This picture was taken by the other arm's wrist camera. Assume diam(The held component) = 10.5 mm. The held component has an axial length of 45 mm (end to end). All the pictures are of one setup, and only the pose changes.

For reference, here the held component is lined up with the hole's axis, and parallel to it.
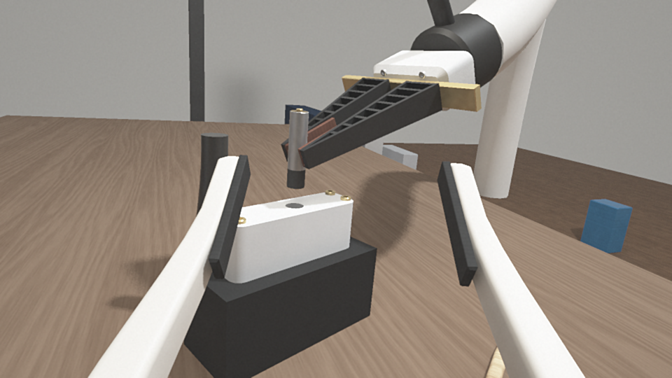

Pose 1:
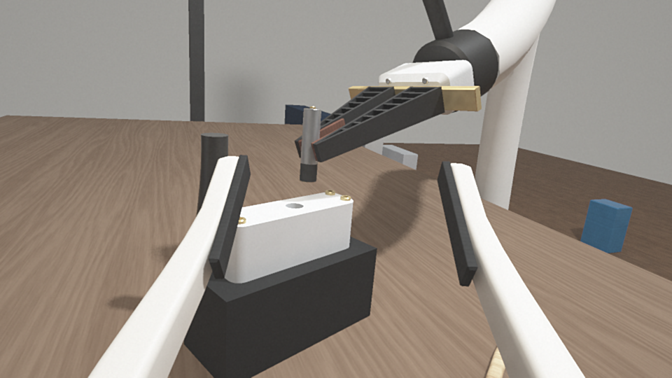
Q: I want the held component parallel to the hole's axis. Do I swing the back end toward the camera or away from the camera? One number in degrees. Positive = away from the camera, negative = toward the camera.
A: -5
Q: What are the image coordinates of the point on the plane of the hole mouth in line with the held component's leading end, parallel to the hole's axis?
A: [306, 200]

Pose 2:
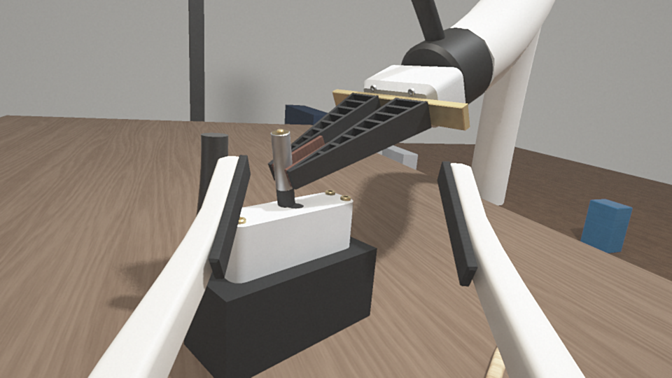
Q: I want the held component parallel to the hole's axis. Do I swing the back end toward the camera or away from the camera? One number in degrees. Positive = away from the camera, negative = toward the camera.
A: 9
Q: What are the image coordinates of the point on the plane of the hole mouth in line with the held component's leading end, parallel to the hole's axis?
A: [286, 205]

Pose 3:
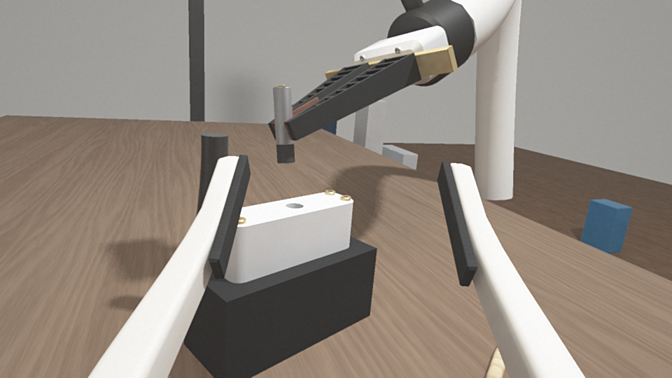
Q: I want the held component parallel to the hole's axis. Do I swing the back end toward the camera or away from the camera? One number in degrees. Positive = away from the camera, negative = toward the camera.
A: -8
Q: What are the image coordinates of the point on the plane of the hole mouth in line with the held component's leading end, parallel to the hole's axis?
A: [284, 201]

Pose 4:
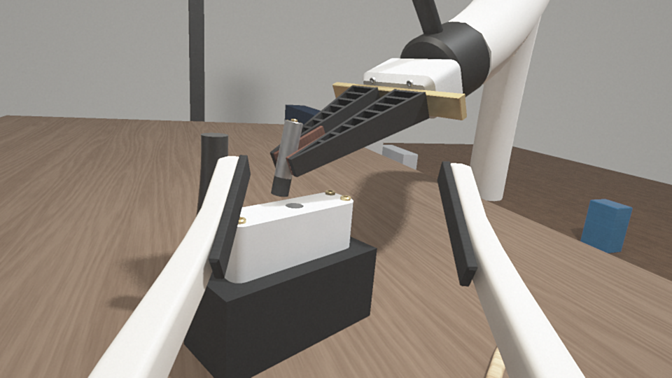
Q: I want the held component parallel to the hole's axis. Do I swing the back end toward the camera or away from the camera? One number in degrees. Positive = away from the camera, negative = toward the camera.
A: -6
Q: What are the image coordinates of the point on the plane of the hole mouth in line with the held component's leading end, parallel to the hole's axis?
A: [279, 204]

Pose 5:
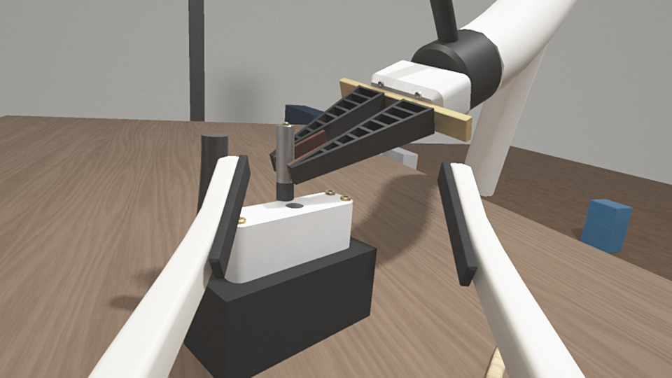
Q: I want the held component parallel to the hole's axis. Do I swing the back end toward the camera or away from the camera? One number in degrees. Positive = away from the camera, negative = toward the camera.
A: -3
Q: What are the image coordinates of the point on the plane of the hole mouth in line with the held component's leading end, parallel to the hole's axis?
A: [284, 204]

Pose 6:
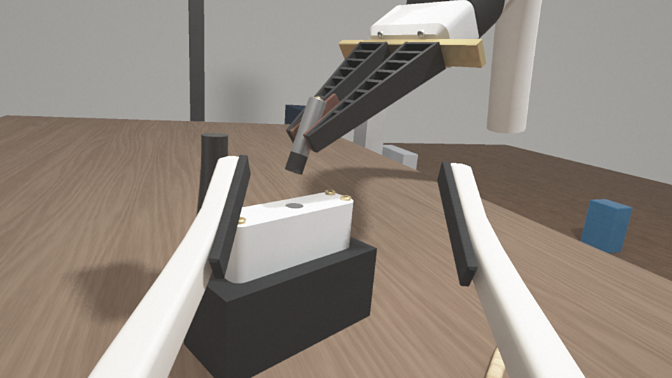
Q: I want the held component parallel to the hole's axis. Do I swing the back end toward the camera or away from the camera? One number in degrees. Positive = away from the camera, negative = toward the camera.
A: -13
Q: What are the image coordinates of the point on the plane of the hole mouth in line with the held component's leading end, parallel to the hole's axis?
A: [291, 207]

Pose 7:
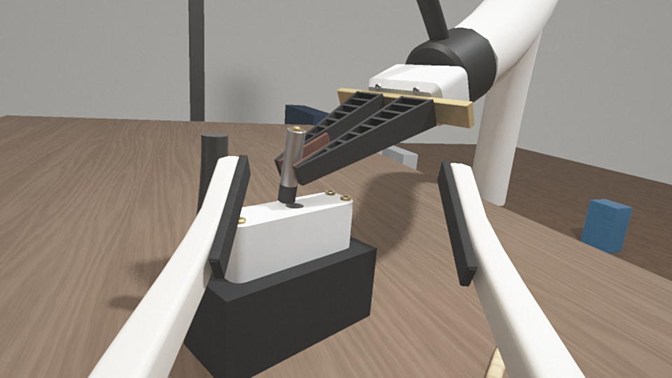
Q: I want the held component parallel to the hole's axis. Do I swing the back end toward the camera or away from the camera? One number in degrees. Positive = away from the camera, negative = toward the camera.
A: 7
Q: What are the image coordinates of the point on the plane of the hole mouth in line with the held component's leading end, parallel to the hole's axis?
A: [286, 204]
